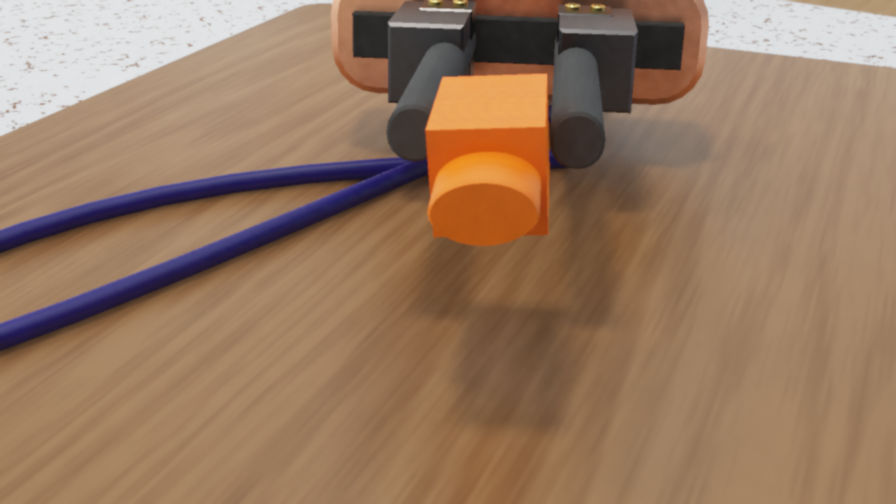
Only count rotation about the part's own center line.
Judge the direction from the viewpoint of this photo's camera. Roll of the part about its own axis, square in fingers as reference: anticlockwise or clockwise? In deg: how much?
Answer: Anticlockwise, 4°
